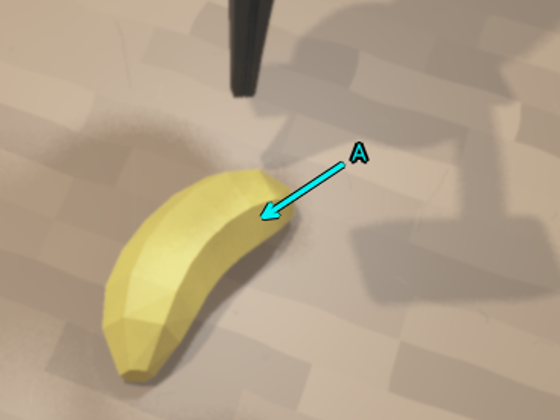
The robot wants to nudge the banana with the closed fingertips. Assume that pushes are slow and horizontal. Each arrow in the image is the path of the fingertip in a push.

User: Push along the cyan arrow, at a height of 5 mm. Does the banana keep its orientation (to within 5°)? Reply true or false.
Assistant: true
